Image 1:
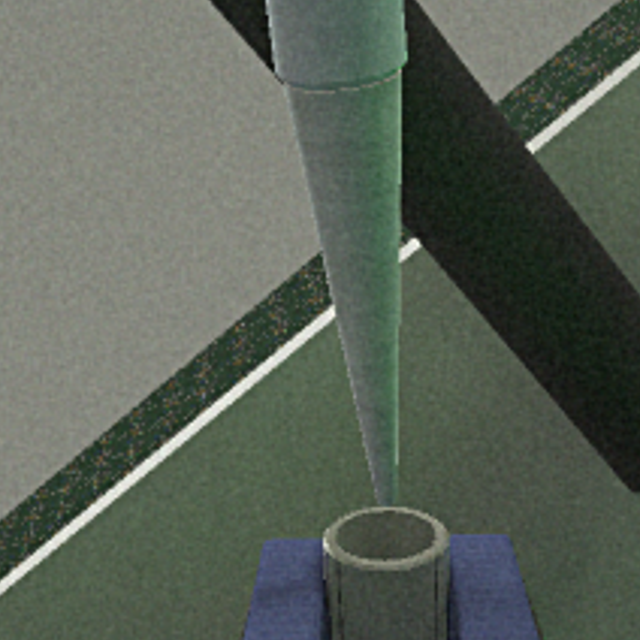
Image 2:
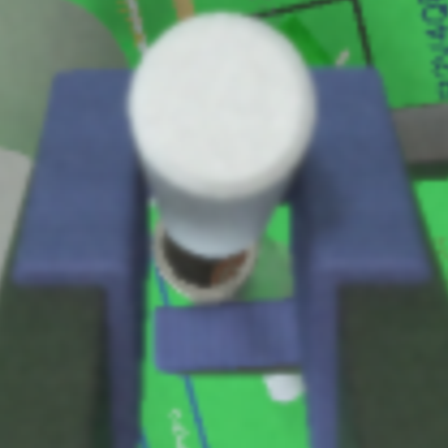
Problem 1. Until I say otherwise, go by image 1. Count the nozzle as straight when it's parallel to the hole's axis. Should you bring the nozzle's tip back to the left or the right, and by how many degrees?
The left, 3°

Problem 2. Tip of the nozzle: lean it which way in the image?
Left

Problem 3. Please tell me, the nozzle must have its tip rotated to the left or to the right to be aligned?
To the left.

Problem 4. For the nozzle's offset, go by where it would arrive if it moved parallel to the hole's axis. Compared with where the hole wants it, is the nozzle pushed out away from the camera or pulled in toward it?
Pulled in

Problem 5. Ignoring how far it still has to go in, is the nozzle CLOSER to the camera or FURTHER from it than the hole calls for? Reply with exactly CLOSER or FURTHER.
CLOSER

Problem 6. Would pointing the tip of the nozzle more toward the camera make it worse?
No
